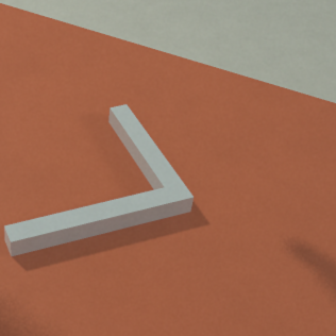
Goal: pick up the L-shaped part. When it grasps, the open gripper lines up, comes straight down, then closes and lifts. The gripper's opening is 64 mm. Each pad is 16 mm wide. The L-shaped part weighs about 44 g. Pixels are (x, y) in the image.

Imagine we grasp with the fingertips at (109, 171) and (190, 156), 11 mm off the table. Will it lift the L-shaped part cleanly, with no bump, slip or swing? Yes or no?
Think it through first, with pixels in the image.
Way in: clear.
The fingers overlap it by 4 mm from their tips.
Width at the pads: 14 mm
Once gripped, the pads press on it head-on.
Weight: about 44 g
Center of mass: (119, 187), 36 mm horizontally from the middle of where it's gripped
The pads can hold that.
Answer: Yes
